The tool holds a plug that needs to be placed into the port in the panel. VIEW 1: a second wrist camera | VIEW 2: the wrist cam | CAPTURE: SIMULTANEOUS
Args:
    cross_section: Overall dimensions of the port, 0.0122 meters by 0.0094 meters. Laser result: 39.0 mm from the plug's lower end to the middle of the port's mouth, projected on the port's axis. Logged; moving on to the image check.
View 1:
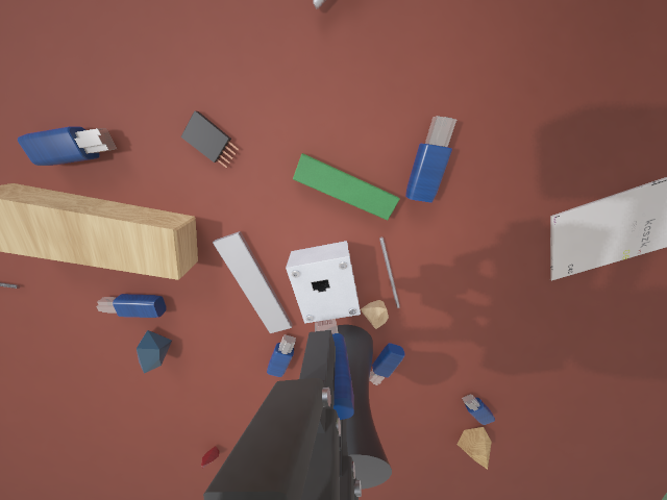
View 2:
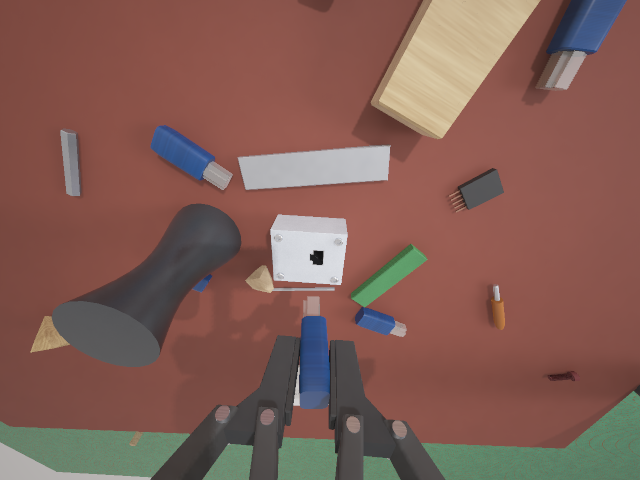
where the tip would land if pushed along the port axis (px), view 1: (327, 284)
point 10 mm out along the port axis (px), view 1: (320, 293)
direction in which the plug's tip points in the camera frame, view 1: [-0.05, -0.36, 0.93]
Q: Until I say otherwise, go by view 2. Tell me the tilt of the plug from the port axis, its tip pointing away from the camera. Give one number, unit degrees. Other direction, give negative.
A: -3.7
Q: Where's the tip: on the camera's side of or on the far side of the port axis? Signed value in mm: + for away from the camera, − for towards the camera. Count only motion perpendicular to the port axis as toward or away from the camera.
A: 5
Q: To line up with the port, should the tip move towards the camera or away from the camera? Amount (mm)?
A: towards, 5 mm
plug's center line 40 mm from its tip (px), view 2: (314, 377)
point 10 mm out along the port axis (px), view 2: (317, 266)
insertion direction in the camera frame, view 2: [0.06, -0.50, 0.86]
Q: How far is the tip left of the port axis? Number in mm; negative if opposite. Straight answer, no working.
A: 1
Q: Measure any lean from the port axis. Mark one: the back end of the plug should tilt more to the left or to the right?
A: left
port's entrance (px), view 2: (318, 257)
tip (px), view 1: (326, 324)
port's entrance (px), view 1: (320, 285)
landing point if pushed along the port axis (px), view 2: (316, 263)
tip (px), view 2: (313, 303)
